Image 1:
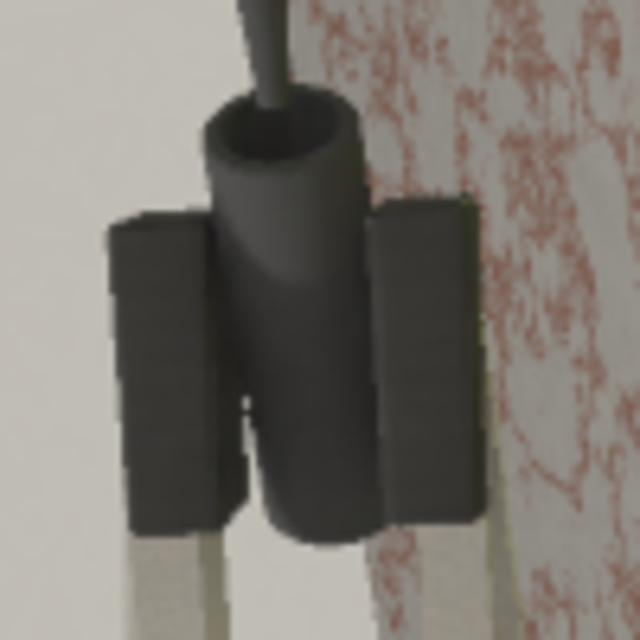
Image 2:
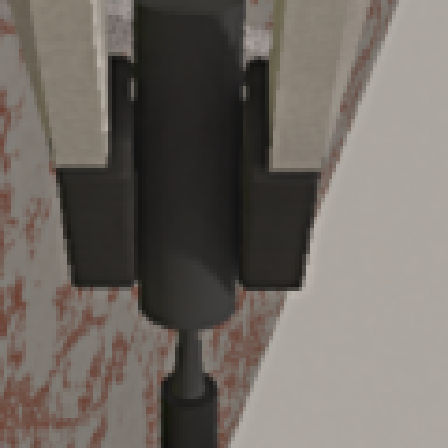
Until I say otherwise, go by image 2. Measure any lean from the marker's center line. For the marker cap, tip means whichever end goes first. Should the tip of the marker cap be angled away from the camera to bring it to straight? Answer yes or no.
yes
